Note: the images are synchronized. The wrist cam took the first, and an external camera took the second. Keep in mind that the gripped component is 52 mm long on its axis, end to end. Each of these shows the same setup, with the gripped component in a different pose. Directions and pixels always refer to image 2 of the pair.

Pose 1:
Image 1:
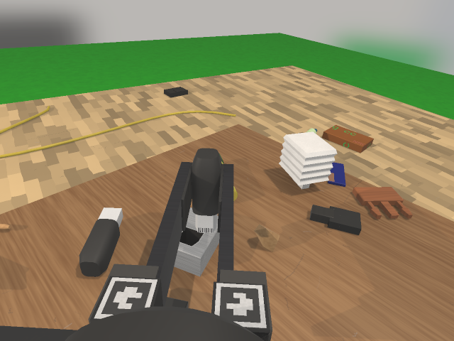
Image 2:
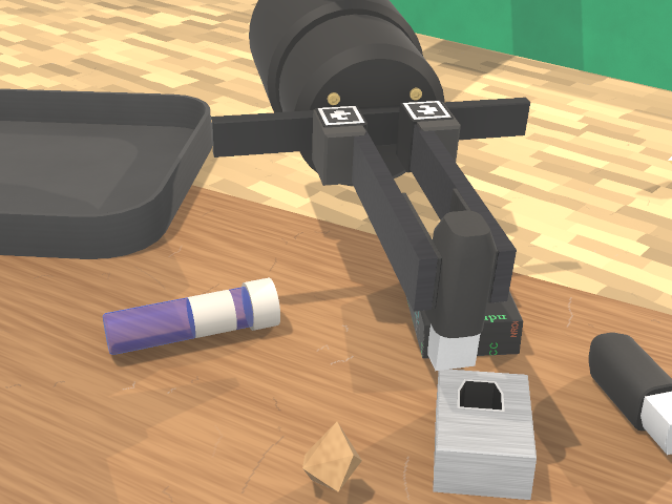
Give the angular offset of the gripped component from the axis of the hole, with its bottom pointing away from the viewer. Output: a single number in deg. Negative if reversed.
3.7
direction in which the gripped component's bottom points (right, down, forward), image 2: [-0.04, 0.83, 0.56]

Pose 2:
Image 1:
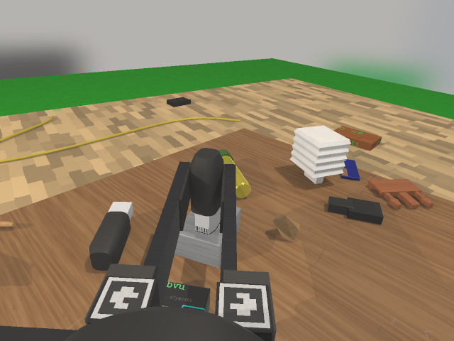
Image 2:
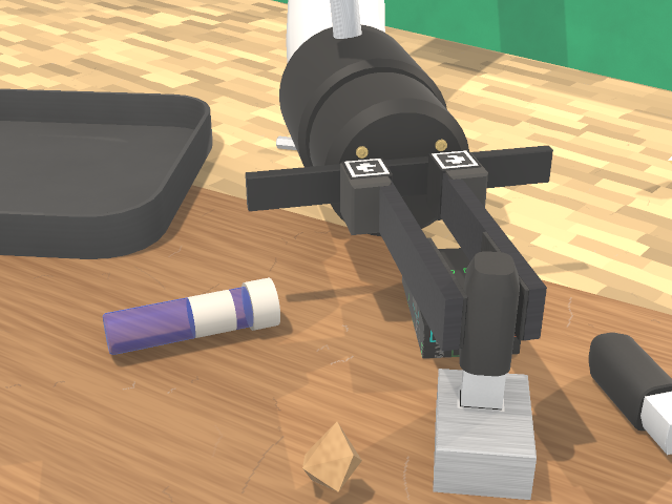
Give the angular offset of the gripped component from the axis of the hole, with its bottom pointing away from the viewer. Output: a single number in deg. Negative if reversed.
0.0
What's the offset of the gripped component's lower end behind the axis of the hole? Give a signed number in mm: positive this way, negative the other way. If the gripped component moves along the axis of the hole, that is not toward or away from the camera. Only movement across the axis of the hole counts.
0.0
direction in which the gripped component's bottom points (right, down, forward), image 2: [0.00, 0.87, 0.50]

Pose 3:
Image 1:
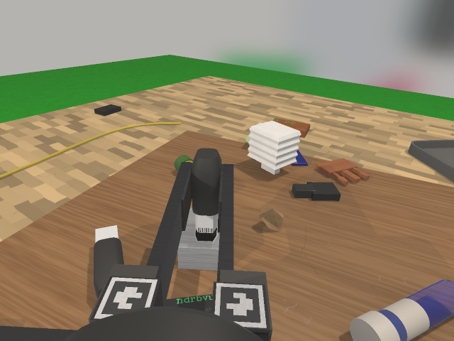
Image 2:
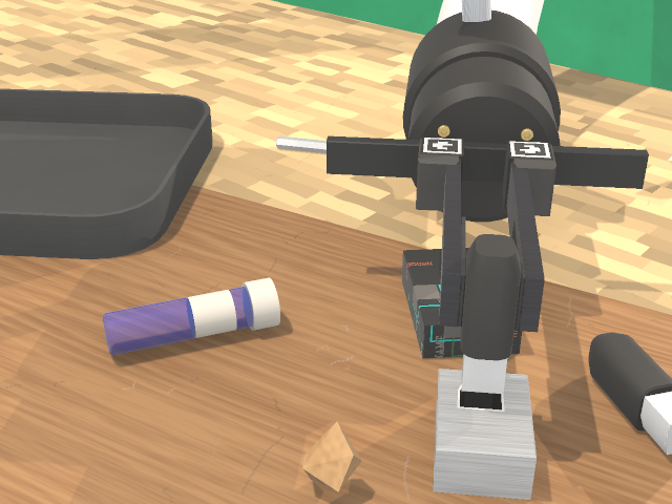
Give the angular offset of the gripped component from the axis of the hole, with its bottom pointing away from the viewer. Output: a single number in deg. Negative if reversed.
0.0
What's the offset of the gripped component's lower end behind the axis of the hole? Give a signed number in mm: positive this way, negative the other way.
0.0
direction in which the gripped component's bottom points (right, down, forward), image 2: [0.00, 0.87, 0.50]

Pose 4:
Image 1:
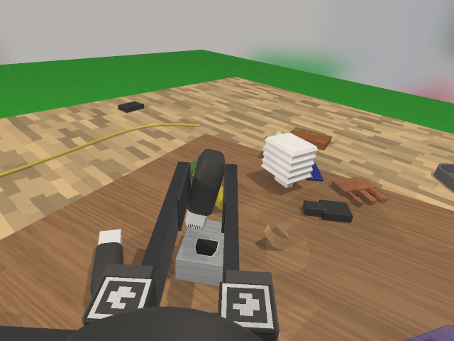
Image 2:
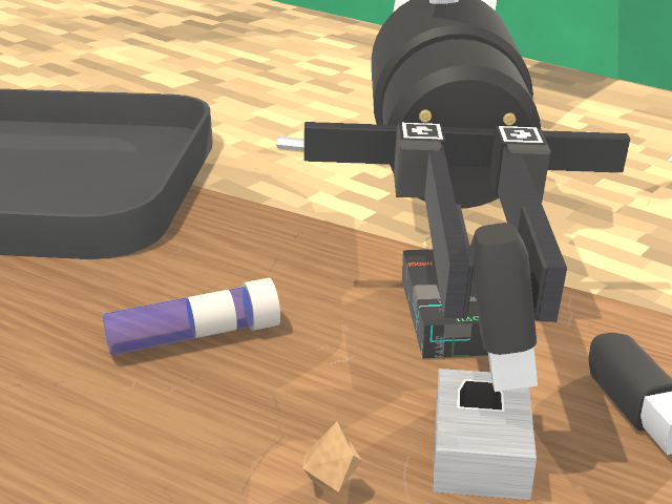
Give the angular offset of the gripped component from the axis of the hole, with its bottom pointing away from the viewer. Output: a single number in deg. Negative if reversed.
-2.0
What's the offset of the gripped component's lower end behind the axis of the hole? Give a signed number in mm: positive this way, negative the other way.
-6.1
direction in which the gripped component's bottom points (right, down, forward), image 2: [0.18, 0.89, 0.42]

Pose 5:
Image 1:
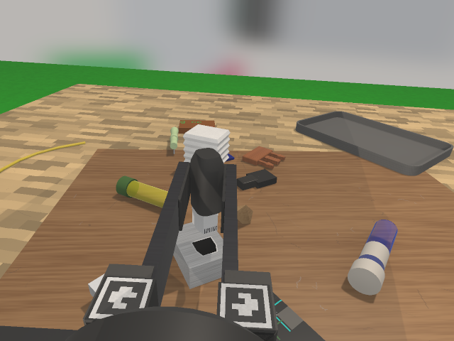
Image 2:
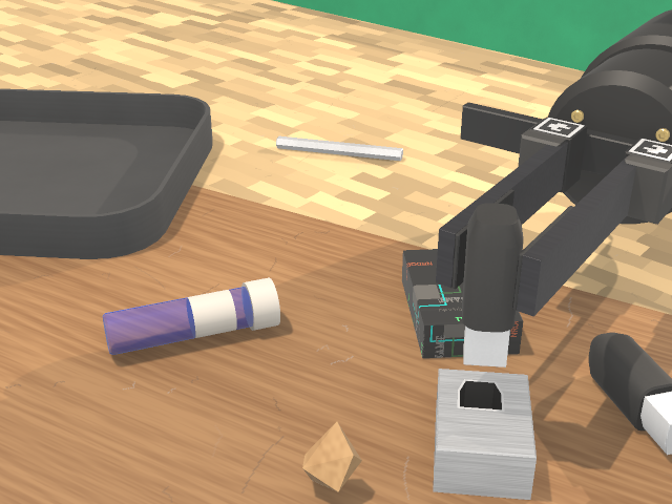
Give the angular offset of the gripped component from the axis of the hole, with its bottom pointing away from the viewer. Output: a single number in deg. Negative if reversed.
0.2
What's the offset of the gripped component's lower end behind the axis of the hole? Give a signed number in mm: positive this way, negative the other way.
0.0
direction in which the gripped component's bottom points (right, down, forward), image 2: [0.01, 0.87, 0.50]

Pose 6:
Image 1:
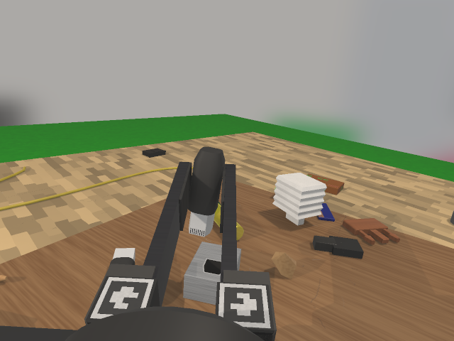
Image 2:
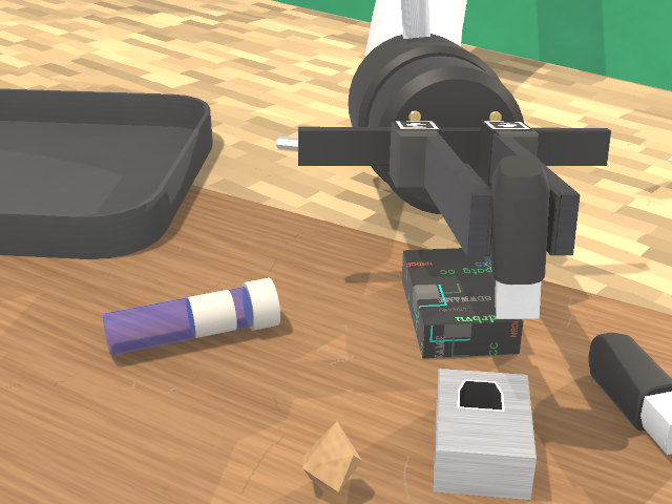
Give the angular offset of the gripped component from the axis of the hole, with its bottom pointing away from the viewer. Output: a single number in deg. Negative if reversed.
3.2
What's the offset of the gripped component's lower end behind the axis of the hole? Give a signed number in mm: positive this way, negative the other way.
9.6
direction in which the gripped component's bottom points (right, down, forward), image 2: [0.08, 0.84, 0.53]
